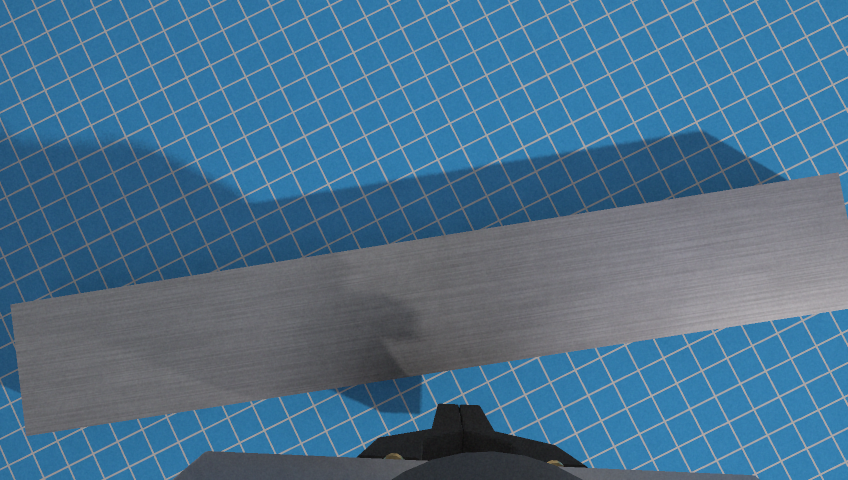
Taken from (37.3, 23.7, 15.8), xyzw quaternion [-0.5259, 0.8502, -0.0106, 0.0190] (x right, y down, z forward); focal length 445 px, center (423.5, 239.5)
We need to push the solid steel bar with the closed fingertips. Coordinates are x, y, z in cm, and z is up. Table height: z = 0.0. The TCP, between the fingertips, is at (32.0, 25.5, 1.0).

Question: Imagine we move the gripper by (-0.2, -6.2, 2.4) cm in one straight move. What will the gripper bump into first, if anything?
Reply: Nothing

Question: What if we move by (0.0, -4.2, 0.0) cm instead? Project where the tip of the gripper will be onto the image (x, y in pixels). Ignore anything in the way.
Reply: (573, 371)

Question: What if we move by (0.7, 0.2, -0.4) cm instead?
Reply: (442, 408)

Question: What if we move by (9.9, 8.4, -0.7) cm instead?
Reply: (117, 270)
